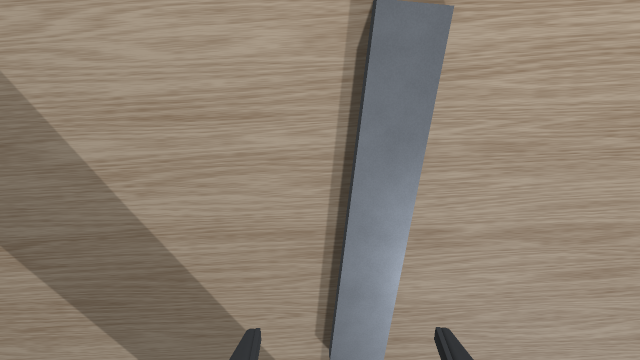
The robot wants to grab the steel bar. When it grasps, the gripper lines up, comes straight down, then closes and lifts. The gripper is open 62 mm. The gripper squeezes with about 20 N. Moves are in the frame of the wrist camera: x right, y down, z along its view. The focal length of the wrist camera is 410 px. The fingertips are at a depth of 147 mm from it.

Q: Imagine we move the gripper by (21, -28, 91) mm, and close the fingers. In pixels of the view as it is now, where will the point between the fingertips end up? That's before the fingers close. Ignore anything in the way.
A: (373, 225)

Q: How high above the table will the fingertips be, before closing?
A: 17 mm

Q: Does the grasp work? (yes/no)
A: no
